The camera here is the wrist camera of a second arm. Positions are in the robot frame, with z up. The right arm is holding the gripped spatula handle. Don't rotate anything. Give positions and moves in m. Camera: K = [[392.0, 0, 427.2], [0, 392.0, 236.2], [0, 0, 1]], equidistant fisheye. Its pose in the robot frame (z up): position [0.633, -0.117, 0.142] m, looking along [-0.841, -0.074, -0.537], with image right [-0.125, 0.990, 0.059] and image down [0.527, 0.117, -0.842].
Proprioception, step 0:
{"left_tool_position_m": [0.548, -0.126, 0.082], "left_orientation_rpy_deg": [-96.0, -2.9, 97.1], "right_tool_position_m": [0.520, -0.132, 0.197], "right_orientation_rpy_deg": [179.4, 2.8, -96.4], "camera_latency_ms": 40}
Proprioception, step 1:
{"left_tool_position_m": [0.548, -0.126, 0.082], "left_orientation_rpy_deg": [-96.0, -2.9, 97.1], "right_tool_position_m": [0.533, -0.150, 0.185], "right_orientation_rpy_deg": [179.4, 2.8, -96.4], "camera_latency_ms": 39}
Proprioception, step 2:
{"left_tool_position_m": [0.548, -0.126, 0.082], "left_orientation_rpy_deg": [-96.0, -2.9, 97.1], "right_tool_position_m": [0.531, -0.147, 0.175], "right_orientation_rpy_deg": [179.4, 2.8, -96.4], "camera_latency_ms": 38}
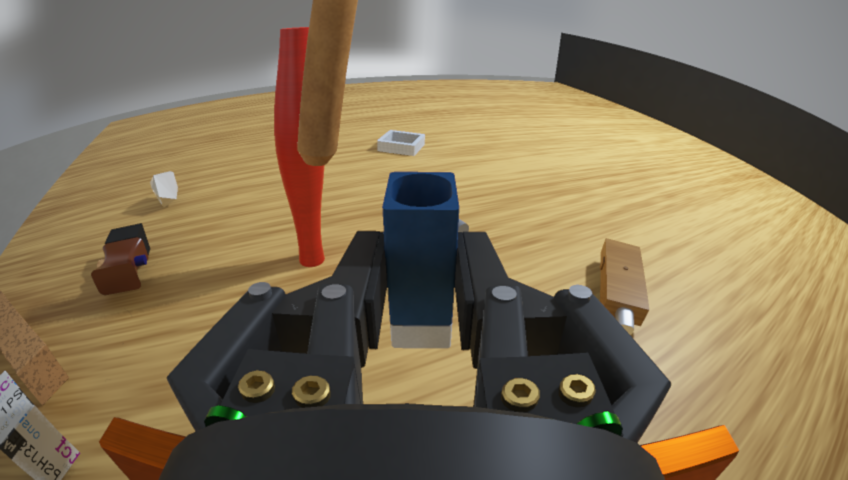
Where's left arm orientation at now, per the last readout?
[-96.0, -2.9, 97.1]
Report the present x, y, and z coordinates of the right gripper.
[0.531, -0.147, 0.175]
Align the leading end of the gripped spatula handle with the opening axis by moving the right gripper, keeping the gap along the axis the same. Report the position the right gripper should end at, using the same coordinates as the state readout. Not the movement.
[0.542, -0.115, 0.177]
